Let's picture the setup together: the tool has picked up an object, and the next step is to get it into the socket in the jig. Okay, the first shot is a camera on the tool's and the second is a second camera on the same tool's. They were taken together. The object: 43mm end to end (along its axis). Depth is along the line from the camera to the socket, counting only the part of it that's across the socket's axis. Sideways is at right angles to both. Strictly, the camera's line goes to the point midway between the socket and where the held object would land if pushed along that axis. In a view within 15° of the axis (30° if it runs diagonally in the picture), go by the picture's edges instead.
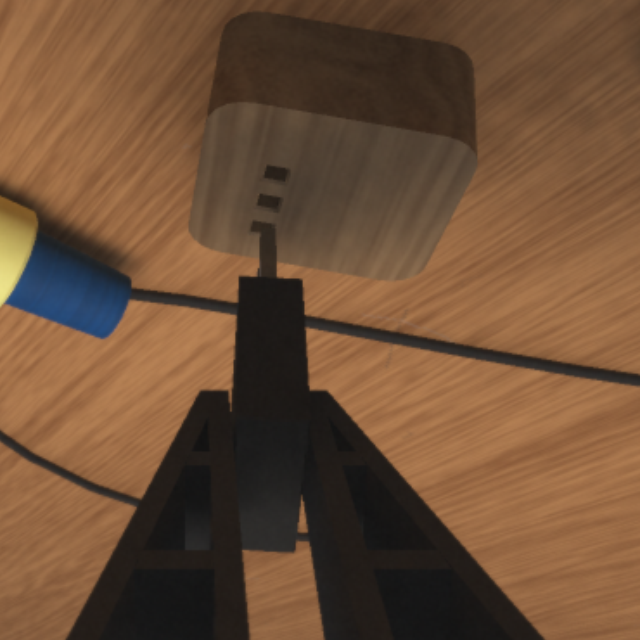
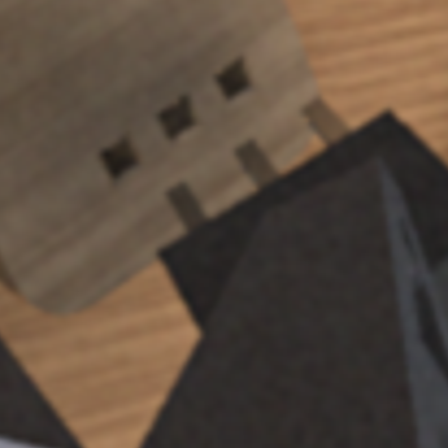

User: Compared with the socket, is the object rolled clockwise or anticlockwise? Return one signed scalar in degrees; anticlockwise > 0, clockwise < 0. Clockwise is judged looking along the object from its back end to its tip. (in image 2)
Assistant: 6
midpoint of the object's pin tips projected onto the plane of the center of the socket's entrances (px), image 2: [169, 120]
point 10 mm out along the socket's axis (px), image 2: [230, 141]

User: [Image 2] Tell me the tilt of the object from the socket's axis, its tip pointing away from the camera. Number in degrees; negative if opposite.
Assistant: 14

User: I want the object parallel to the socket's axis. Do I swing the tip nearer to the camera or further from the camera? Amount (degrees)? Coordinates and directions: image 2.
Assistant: 14 deg nearer
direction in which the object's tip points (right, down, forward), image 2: [-0.27, -0.18, 0.95]

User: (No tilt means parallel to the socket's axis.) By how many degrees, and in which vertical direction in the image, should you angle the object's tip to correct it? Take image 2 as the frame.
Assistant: 13° down

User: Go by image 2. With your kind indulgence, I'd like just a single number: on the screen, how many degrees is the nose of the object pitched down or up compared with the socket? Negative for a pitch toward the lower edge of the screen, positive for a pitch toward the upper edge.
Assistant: +13°
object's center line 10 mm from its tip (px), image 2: [275, 190]
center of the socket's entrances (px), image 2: [179, 120]
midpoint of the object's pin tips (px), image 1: [264, 274]
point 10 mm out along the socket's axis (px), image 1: [262, 251]
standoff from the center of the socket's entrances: 15.0 mm
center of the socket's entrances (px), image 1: [268, 203]
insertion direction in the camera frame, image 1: [0.14, -0.77, 0.62]
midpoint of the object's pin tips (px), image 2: [247, 153]

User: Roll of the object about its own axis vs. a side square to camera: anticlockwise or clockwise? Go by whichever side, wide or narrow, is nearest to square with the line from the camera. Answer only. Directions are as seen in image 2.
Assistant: clockwise
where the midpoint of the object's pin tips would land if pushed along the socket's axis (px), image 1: [273, 200]
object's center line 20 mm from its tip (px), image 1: [265, 360]
